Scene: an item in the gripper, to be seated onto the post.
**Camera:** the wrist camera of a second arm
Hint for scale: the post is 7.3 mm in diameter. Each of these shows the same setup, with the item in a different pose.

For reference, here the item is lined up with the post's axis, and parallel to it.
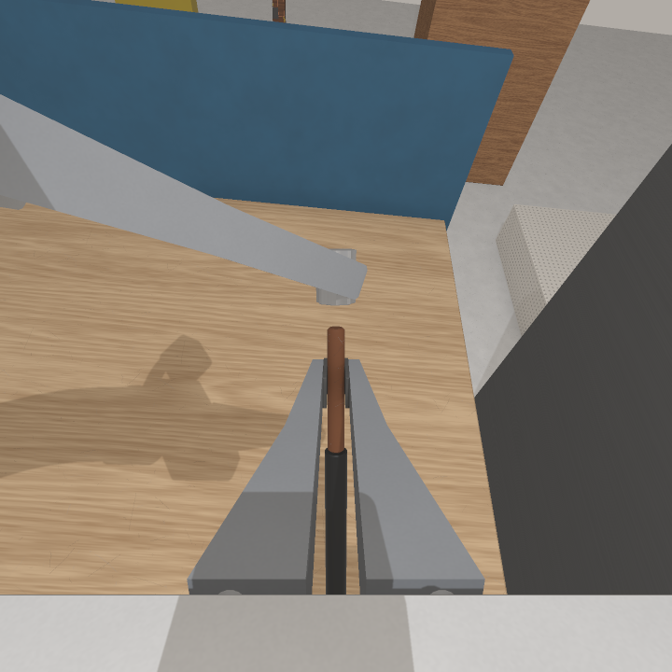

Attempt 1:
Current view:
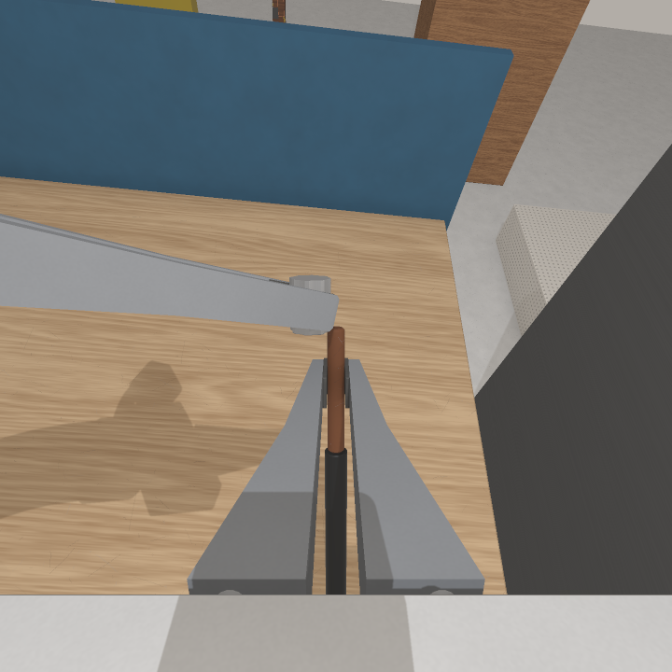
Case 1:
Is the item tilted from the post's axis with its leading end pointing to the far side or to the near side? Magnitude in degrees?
Far side, 1.1 deg
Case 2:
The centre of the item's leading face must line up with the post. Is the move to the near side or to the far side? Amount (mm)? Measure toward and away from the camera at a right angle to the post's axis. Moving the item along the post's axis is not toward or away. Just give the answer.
Far side, 5.5 mm
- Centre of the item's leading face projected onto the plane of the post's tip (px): [310, 331]

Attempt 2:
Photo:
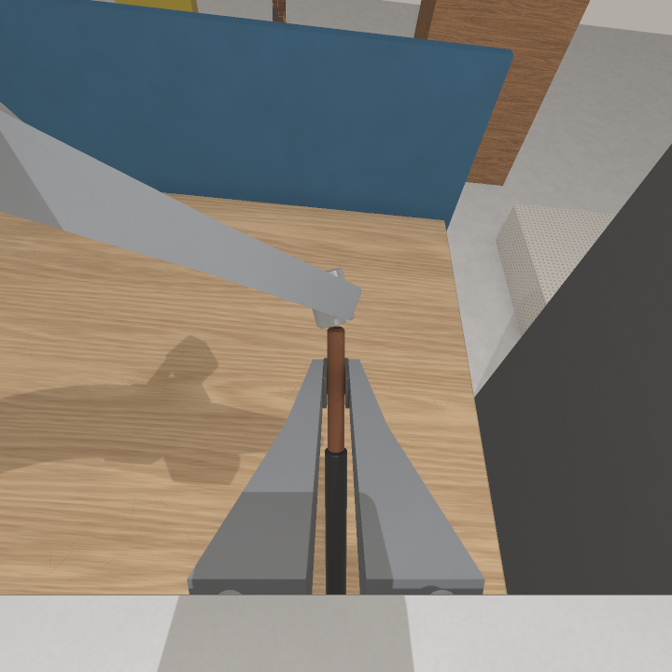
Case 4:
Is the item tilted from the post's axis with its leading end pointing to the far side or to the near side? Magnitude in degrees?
Near side, 2.6 deg
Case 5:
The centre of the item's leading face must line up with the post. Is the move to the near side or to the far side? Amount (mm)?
0.0 mm
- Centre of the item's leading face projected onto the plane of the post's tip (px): [335, 327]

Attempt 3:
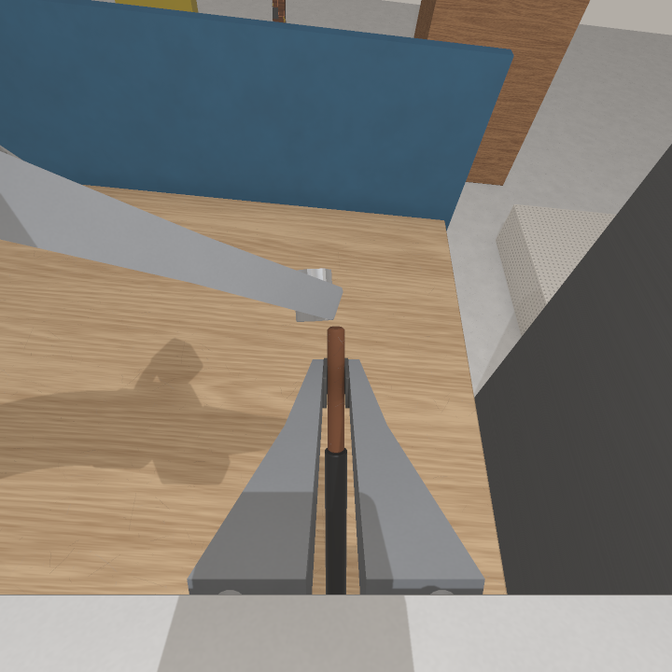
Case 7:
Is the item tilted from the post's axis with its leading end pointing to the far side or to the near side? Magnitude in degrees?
Near side, 11.4 deg
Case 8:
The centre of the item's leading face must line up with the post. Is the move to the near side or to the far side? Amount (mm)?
Near side, 4.0 mm
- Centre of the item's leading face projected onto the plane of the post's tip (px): [315, 325]

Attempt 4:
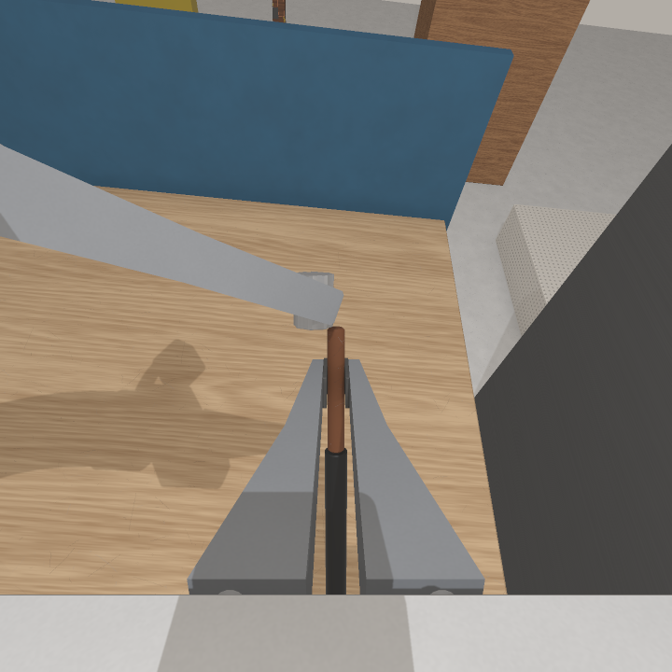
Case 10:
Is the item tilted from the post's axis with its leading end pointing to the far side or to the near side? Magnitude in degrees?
Near side, 0.7 deg
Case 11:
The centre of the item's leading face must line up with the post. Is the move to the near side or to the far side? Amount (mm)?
Far side, 3.0 mm
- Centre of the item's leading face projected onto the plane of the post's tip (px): [313, 329]
